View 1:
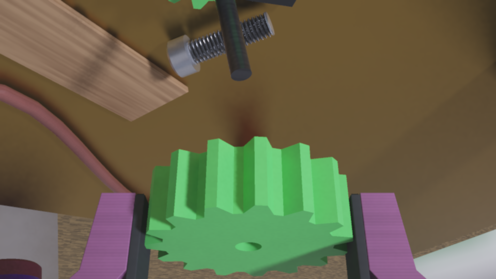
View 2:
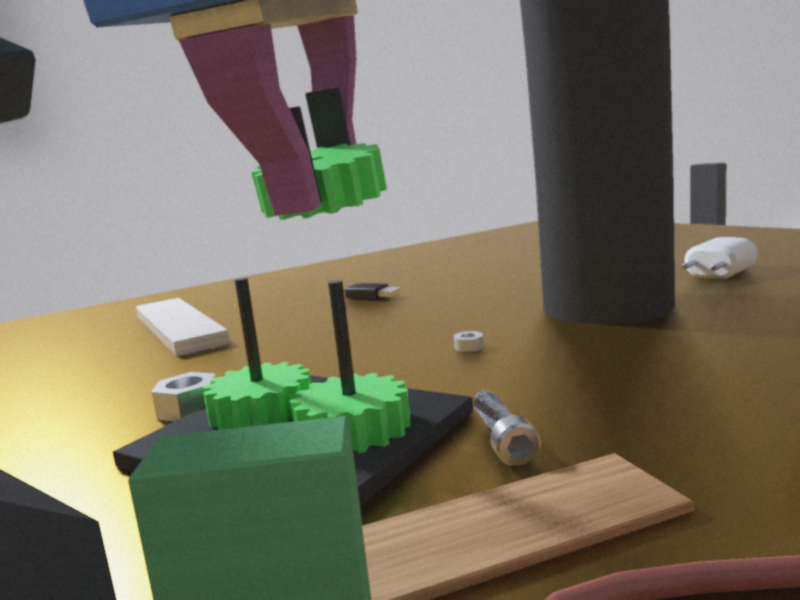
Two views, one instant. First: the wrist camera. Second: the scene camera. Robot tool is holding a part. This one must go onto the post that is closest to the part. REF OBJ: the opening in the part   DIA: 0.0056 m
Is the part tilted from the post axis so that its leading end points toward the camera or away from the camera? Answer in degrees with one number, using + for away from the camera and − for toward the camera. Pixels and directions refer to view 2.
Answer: 9
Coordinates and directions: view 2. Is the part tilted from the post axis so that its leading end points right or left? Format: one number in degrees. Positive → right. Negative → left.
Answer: 5
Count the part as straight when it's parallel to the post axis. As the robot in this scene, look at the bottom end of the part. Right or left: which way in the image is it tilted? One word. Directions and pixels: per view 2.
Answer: right
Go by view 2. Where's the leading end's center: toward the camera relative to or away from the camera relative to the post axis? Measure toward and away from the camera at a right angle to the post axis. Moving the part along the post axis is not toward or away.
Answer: toward
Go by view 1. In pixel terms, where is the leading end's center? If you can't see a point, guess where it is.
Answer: [248, 186]
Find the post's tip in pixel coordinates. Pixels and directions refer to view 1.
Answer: [241, 74]
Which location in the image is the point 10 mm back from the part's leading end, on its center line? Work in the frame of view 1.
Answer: [248, 228]
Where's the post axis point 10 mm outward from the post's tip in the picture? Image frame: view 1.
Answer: [248, 108]
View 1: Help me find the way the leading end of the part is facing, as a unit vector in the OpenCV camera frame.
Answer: [0.00, -0.86, 0.52]
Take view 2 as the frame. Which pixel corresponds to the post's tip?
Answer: [335, 281]
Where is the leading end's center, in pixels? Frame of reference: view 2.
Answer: [324, 199]
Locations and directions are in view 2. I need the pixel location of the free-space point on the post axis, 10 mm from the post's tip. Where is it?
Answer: [331, 254]
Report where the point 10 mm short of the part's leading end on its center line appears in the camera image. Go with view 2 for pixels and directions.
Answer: [318, 170]
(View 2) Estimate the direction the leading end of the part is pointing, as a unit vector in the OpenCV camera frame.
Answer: [0.17, 0.91, 0.39]
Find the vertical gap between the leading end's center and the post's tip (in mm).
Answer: 29.7 mm
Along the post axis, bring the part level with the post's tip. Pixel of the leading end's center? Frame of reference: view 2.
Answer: [335, 283]
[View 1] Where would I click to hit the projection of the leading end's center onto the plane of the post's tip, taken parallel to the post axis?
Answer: [226, 79]
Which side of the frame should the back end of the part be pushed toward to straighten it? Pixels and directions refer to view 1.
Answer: Right
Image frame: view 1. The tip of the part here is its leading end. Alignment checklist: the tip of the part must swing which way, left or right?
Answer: left
